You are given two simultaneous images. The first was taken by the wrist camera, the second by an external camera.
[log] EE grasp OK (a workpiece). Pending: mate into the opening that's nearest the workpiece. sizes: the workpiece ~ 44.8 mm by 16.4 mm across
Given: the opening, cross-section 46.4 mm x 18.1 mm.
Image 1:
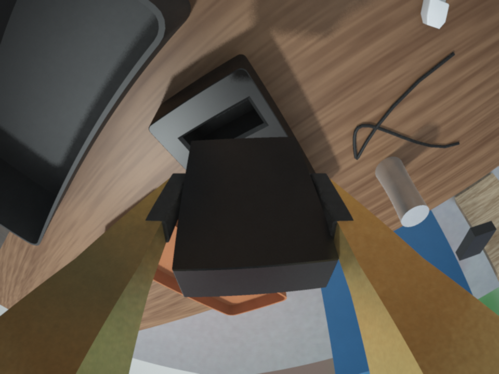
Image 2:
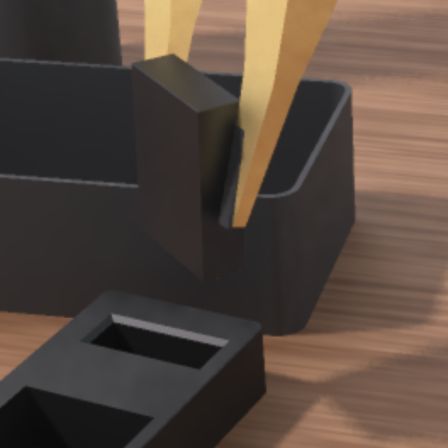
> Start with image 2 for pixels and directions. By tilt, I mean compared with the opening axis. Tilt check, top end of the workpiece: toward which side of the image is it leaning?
Right

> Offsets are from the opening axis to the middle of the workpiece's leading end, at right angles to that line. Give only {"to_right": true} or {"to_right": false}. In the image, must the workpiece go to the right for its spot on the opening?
{"to_right": false}

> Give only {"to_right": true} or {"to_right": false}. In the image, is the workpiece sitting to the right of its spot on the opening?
{"to_right": true}

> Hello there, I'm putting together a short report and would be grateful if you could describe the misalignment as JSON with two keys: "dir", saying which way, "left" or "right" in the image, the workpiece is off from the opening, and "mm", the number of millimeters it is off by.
{"dir": "right", "mm": 16.3}

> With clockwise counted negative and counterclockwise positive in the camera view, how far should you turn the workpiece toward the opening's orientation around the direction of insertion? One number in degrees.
+31°

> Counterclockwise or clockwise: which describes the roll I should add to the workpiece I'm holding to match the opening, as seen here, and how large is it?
Counterclockwise, 31°.

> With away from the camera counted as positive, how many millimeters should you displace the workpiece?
5.6 mm

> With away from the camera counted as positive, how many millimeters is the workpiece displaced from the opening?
-5.6 mm

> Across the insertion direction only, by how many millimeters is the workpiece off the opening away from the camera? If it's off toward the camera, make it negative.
-5.6 mm
